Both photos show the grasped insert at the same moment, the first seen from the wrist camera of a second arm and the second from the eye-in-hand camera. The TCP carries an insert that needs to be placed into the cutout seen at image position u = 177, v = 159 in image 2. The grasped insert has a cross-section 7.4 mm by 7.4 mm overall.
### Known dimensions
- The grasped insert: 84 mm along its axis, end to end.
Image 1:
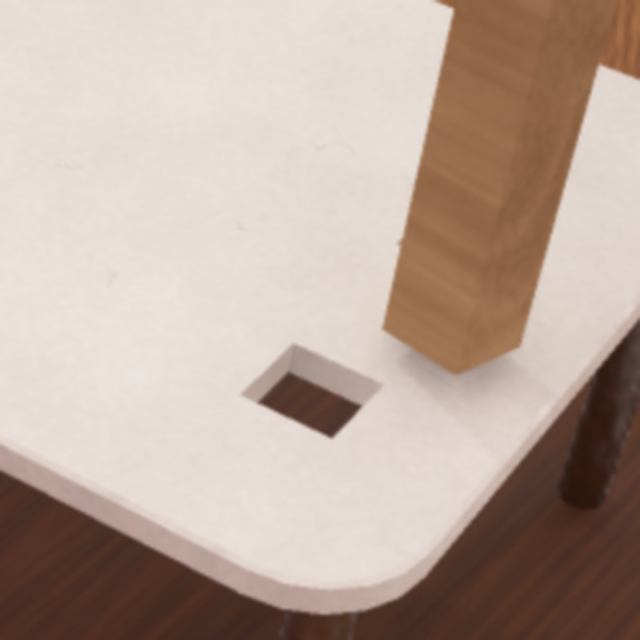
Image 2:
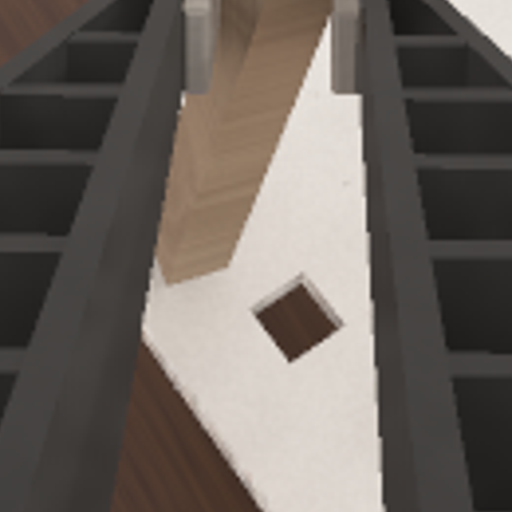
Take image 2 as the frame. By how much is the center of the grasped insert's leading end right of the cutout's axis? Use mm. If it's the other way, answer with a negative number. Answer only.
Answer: 2.1

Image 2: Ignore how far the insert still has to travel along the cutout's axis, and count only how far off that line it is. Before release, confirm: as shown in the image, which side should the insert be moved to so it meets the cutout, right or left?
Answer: Left

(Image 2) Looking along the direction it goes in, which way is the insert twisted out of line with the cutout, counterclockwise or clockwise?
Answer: It's twisted 15° clockwise out of line.

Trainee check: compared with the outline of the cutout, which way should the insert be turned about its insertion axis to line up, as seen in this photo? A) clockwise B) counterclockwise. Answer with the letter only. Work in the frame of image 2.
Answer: B

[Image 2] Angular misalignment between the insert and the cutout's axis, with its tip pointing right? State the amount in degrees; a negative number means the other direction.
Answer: -6

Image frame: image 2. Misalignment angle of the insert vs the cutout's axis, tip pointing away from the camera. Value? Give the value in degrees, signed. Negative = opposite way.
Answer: 4

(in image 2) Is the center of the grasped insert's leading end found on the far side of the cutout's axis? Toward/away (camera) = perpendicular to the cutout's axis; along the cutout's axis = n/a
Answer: No

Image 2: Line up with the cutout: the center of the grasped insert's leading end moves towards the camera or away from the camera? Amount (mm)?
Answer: 11.8 mm away

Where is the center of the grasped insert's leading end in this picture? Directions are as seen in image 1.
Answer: (451, 338)

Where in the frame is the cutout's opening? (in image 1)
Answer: (312, 389)

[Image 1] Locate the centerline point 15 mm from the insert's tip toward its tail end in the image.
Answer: (497, 153)

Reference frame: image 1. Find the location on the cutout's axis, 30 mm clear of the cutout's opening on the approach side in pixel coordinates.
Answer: (381, 12)

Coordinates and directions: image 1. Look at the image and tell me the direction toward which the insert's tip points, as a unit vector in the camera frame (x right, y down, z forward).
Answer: [-0.11, 0.75, 0.66]

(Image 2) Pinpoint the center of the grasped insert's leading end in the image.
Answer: (187, 247)

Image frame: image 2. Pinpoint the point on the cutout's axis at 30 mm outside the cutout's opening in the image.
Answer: (189, 16)

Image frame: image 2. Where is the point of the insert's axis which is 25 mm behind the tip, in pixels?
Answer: (220, 150)

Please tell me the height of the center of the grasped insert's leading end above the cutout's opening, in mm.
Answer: 1.2

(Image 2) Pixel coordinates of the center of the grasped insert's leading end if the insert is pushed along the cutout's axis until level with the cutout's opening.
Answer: (186, 252)

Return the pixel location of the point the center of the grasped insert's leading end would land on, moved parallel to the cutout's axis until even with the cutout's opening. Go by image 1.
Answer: (447, 351)

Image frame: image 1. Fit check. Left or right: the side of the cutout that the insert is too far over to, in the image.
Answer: Right
